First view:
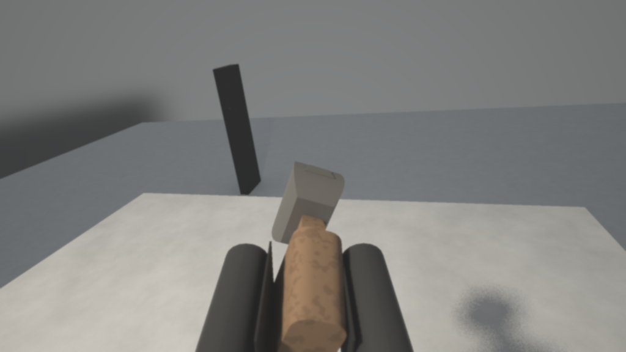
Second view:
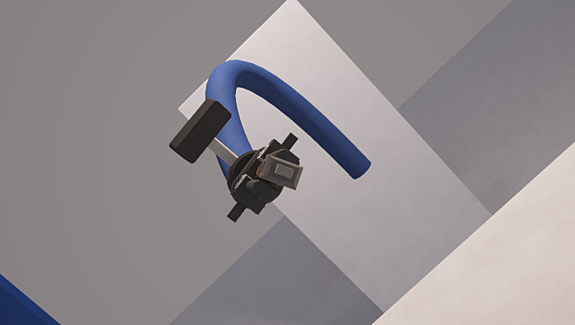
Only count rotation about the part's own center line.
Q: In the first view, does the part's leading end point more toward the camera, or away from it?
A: Away

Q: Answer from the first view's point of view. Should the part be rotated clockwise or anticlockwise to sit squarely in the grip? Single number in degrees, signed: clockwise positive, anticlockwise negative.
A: -18

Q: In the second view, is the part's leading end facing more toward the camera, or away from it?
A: Toward
